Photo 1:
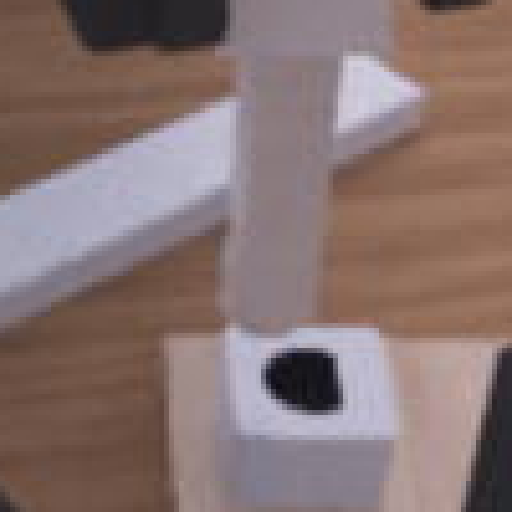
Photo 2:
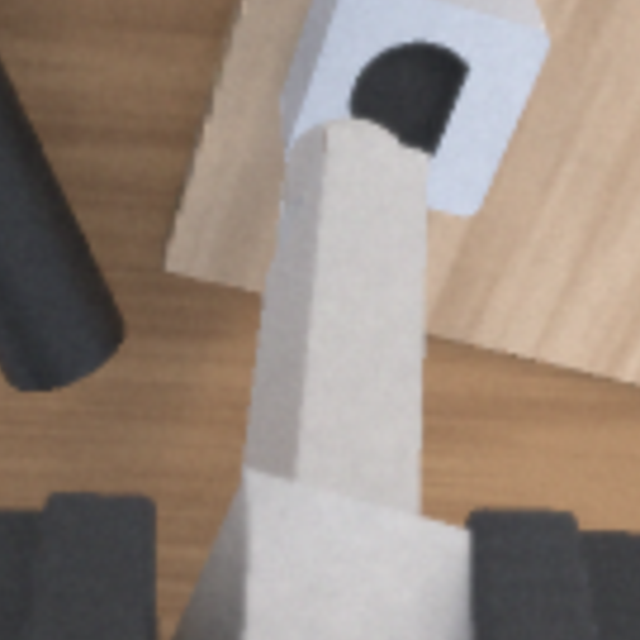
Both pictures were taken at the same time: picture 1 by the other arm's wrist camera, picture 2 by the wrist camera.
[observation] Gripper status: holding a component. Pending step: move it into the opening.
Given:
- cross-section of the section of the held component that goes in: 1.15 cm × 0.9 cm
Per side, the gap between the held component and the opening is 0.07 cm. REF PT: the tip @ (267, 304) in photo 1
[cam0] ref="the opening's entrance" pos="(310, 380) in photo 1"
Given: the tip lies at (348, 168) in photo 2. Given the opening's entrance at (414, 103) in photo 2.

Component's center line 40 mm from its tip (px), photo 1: (287, 63)
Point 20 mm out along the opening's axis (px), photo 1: (331, 262)
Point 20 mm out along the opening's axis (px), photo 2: (436, 209)
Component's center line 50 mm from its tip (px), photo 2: (314, 591)
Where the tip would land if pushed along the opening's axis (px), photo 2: (338, 96)
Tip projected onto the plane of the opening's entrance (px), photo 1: (255, 386)

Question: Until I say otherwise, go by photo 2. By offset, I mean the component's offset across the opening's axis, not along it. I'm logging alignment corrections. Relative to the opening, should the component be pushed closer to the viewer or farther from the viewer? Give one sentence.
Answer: It should be pushed farther from the viewer.

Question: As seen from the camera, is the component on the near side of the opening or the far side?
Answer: near

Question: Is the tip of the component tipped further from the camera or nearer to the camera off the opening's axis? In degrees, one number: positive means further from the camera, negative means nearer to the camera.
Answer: -6

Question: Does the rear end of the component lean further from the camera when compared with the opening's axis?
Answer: Yes

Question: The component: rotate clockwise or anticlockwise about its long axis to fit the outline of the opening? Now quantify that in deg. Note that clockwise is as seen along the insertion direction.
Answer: Anticlockwise, 1 degree

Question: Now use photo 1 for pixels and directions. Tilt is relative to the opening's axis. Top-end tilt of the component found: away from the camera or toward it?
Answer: The top end is tilted 9° toward the camera.

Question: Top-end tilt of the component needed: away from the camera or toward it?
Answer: The top end needs tilting 9° away from the camera.

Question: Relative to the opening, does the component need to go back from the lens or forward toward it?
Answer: Back from the lens, 2.9 mm.

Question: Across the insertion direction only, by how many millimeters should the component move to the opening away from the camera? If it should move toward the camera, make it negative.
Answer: +2.9 mm
